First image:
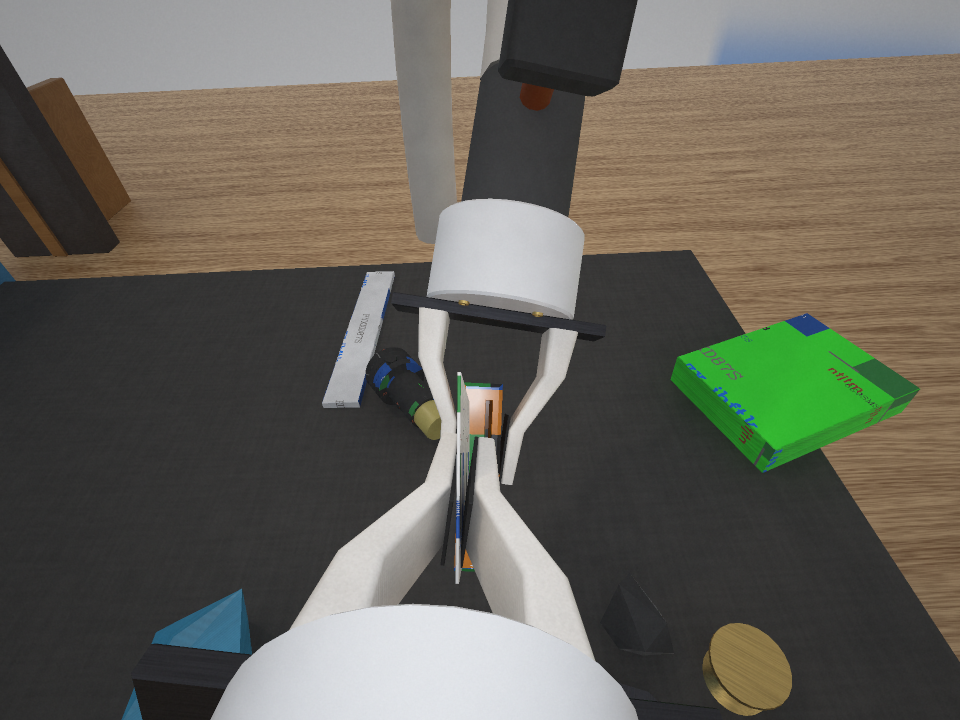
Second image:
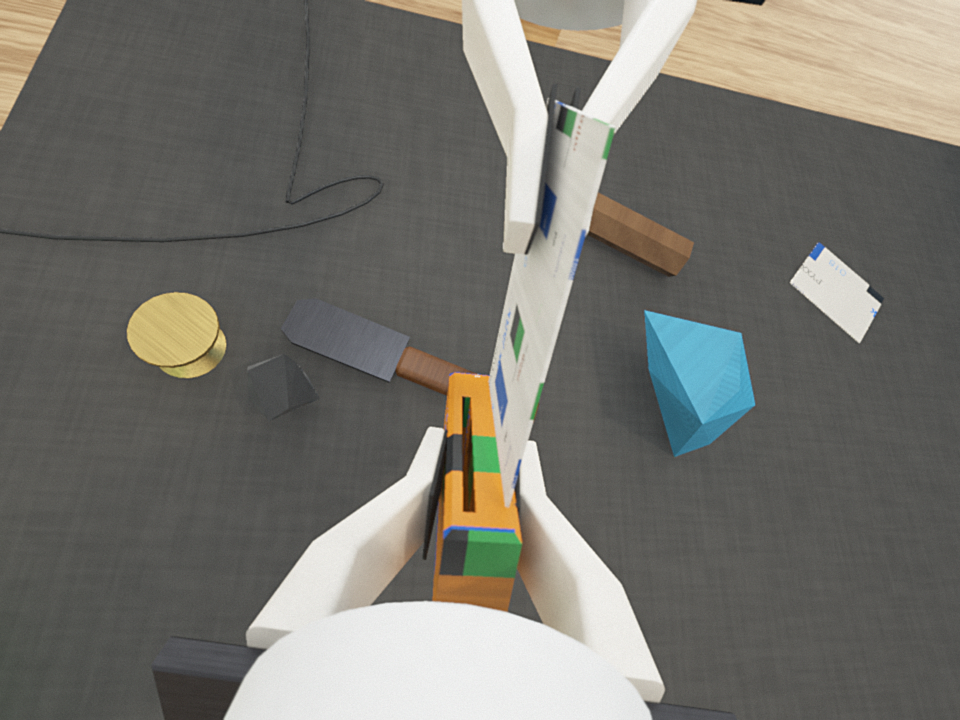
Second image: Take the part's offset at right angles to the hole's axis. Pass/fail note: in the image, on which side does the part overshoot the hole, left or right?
Right
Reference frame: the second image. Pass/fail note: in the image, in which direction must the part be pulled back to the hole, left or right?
Left
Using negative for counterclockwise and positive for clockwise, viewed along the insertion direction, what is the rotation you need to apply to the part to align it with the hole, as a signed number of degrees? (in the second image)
+2°
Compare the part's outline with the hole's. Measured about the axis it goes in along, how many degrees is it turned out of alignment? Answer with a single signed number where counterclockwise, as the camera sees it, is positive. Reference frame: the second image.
+2 degrees
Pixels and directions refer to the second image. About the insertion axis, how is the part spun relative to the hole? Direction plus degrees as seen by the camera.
CCW 2°
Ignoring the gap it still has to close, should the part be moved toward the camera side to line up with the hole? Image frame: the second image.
Yes
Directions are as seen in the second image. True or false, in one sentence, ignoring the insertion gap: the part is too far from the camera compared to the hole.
True, it is too far from the camera.
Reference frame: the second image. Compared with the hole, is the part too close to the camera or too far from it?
Too far
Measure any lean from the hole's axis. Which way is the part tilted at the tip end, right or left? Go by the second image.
Left
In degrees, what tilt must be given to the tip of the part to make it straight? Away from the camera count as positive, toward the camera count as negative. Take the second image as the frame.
-6°
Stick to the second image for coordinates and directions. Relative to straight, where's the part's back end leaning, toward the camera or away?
It's leaning toward the camera.
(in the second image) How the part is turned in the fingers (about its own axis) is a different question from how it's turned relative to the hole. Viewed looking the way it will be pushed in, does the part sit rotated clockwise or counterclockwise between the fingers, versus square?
counterclockwise
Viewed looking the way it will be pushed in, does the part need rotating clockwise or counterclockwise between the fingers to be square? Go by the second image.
clockwise
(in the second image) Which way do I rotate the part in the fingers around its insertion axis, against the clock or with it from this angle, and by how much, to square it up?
With the clock, 7°
